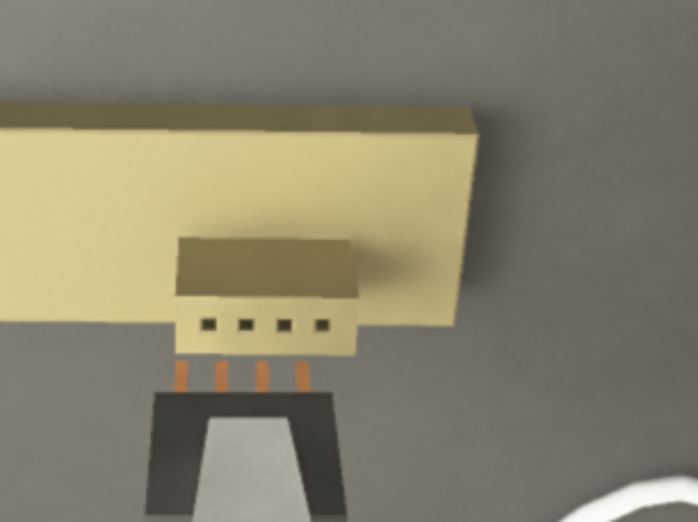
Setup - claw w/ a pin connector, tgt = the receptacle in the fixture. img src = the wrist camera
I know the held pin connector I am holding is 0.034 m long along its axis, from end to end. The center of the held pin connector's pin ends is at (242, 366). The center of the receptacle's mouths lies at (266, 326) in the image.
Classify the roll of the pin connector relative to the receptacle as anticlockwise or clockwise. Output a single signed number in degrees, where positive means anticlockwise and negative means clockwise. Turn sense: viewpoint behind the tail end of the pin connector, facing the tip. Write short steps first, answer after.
Across its tip, its midline runs from (176, 366) to (307, 366)
Matched to the receptacle, that would run from (176, 365) to (307, 367)
So it's rolled about 1° anticlockwise
Answer: 1
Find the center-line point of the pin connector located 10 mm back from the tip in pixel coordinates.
(243, 411)
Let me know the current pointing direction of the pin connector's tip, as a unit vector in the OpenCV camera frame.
[0.00, -0.53, 0.85]
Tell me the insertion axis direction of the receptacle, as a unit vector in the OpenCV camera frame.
[0.00, -0.55, 0.83]
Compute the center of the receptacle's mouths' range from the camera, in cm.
18.1 cm
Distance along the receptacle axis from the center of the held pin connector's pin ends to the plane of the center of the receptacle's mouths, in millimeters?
9.6 mm
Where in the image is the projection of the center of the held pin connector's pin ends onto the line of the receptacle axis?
(268, 367)
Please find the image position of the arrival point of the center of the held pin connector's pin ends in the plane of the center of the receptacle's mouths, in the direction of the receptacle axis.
(241, 325)
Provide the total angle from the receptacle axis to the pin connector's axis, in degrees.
2°
